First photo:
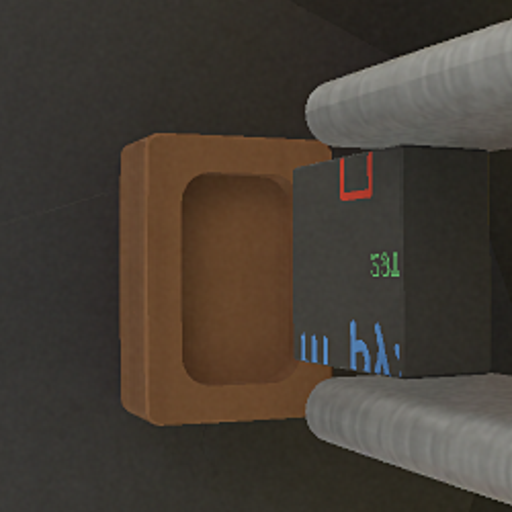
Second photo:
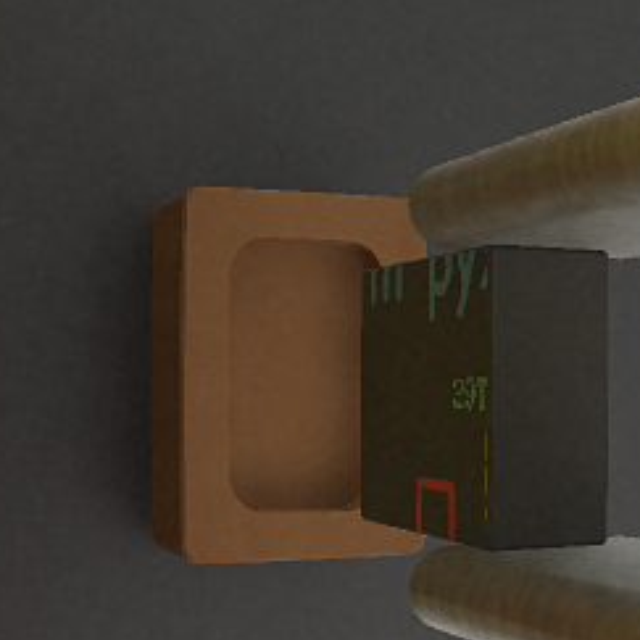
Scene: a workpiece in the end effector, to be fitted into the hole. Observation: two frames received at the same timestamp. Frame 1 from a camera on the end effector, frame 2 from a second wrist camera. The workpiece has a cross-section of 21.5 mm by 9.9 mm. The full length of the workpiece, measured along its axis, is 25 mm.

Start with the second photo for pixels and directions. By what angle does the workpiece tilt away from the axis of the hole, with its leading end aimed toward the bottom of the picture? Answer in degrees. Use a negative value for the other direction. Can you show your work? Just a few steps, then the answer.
Leading end at [413, 395]
20 mm back along its center line: [520, 397]
If it were straight, that would be at [522, 395]
The difference has a component of 2.0 px toward the bottom of the picture
At about 13.51 px/mm, that's 2.0 / 13.51 = 0.1 mm
Its rear end leans asin(0.1 / 20) = 0° that way
Answer: 0
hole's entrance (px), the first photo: [242, 279]
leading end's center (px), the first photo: [332, 263]
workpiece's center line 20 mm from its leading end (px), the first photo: [422, 262]
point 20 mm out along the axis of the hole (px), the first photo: [300, 281]
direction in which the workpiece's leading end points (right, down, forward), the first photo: [-0.45, 0.01, 0.89]
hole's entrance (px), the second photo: [307, 375]
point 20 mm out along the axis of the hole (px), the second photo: [379, 372]
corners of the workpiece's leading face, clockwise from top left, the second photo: [360, 269], [465, 273], [464, 516], [359, 520]
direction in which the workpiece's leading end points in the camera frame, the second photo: [-0.44, -0.01, 0.90]
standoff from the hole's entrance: 28.2 mm
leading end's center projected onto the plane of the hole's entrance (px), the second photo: [305, 394]
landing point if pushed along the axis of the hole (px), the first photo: [244, 264]
